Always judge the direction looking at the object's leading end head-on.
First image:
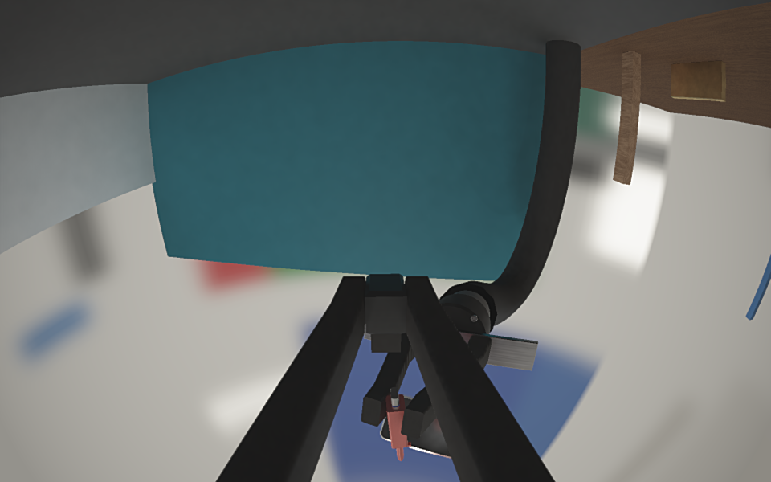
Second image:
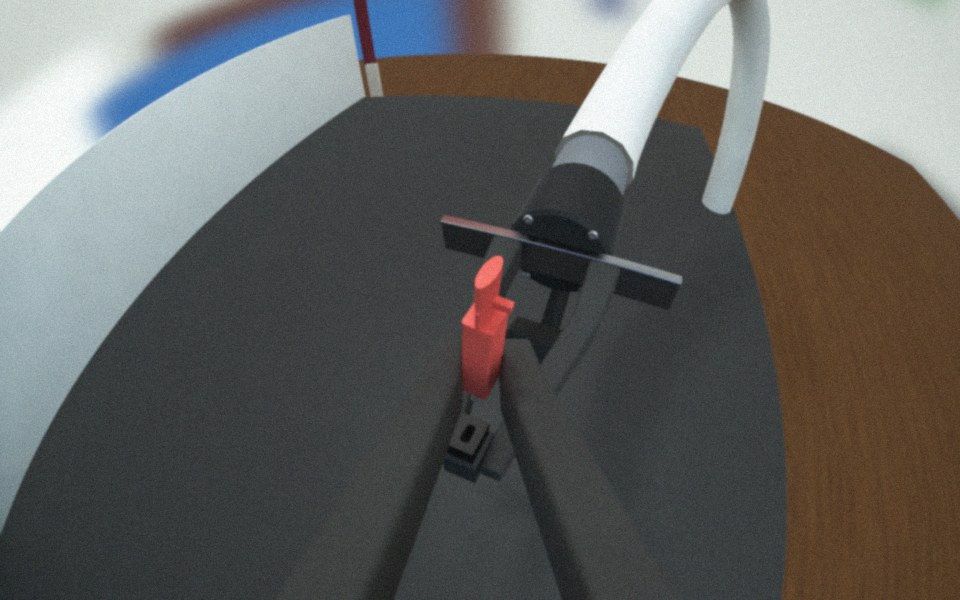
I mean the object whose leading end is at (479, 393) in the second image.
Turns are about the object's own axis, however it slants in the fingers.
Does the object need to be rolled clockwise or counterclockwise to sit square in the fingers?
Clockwise
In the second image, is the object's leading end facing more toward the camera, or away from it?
Away
